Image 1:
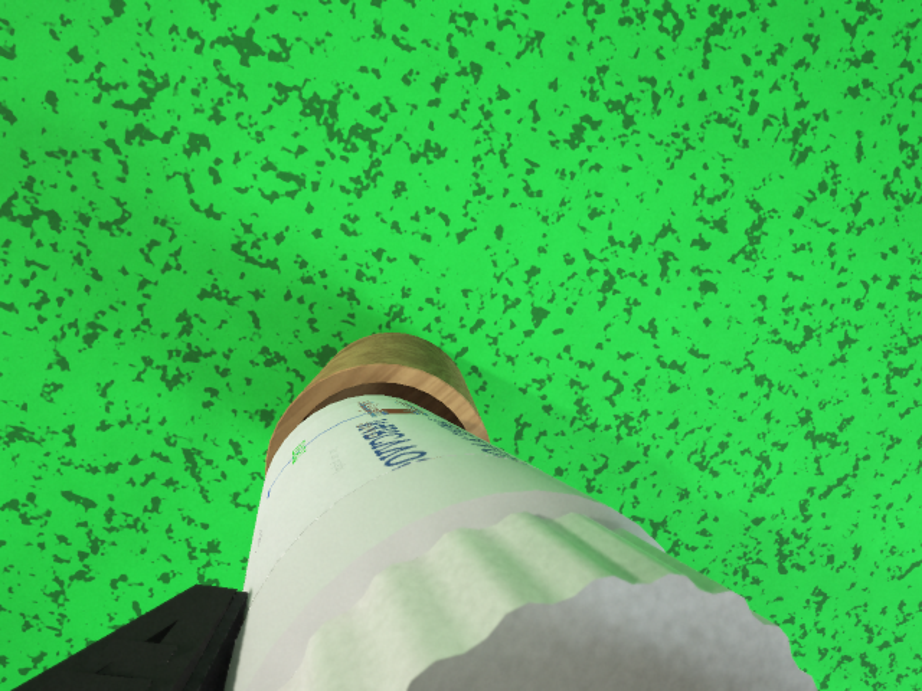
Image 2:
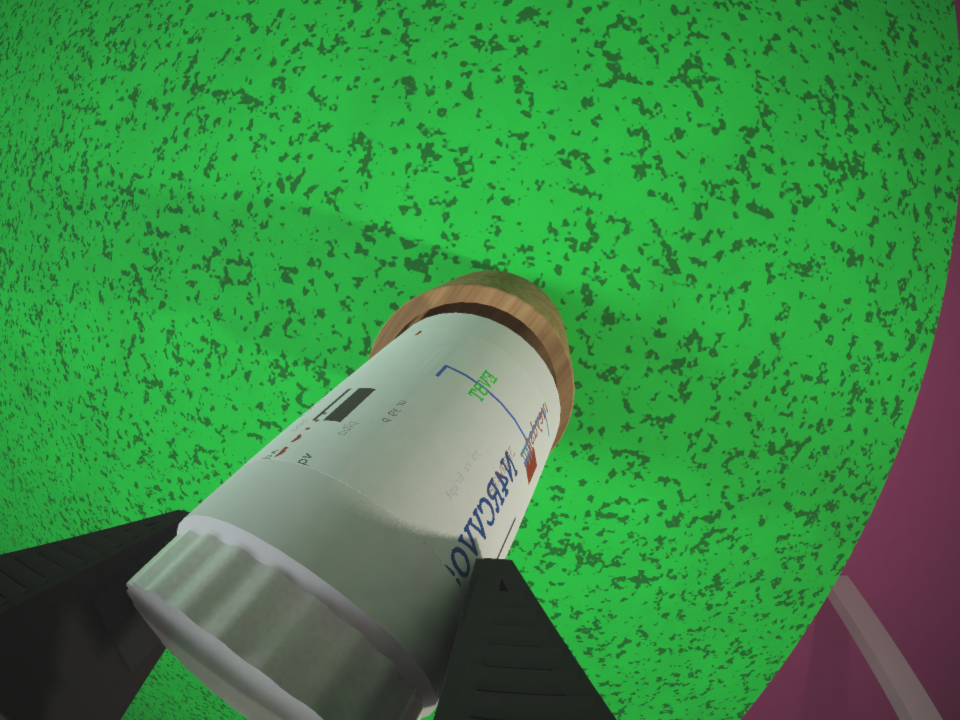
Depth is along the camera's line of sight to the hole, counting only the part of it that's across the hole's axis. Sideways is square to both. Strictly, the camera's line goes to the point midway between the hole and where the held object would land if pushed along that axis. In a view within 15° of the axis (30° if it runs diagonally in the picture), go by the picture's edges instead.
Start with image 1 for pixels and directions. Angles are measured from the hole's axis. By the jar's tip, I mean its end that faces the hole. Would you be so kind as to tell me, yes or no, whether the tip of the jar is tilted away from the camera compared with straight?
Yes
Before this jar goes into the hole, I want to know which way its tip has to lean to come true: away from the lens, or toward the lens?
Toward the lens
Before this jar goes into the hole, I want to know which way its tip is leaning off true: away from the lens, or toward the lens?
Away from the lens
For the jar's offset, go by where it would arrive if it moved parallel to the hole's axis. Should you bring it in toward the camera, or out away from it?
In toward the camera
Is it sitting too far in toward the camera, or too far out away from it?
Too far out away from it
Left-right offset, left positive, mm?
2.7 mm
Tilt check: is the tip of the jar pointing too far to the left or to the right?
left
